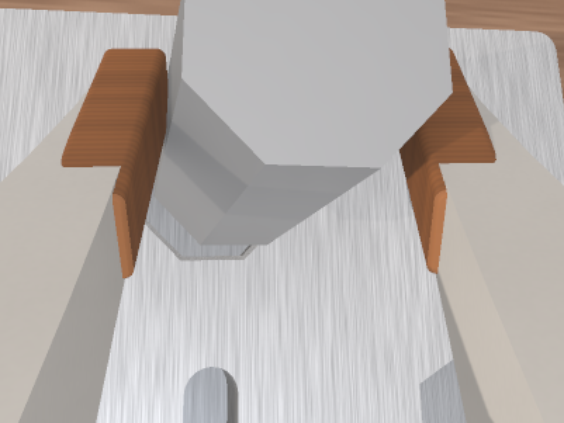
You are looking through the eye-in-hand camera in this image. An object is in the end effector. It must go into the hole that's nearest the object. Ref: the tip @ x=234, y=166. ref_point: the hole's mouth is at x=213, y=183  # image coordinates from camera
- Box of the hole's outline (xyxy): [141, 115, 283, 256]
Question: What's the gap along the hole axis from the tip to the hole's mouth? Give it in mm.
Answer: Hard to tell from nearly end-on: probably 9 to 27 mm. A look from the side would help.
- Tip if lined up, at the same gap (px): x=220, y=166
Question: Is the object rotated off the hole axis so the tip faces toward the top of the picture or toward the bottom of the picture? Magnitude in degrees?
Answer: 1 degree down
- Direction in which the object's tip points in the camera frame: [-0.22, 0.34, 0.91]
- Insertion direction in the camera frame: [-0.19, 0.32, 0.93]
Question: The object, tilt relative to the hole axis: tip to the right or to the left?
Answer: Left
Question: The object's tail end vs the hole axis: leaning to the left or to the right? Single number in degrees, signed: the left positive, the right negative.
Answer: -2
